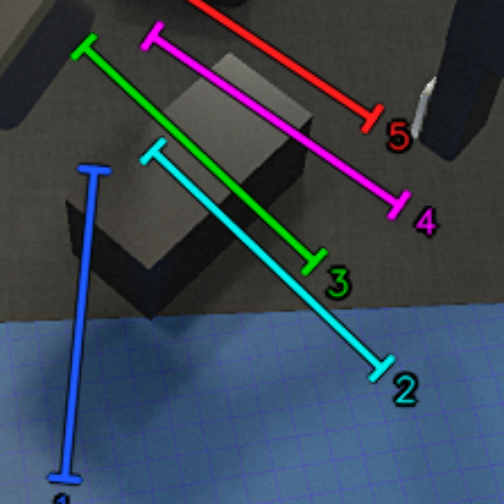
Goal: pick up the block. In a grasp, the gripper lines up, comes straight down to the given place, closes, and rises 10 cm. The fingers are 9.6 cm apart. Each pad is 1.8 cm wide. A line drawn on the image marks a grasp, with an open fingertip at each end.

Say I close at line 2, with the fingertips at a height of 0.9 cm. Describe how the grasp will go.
It's held firmly, and lifts cleanly.
